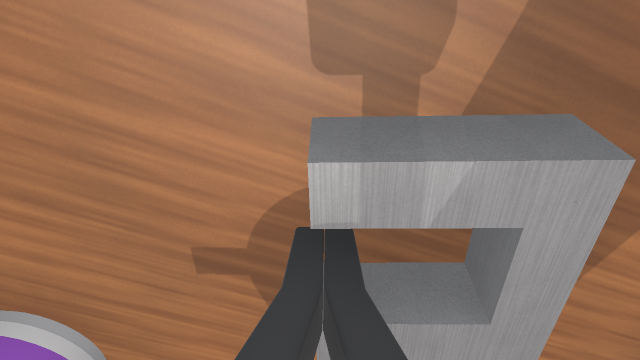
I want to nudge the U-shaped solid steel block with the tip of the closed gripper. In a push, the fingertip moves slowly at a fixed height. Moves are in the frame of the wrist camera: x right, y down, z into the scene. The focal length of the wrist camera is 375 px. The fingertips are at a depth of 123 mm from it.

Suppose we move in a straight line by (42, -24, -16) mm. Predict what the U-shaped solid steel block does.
It slides, and turns clockwise by about 20° (seen from above).

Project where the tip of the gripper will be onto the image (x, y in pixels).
(473, 178)

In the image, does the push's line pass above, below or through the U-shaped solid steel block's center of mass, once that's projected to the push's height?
Above it

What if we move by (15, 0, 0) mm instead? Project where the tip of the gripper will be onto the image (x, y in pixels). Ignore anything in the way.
(369, 251)
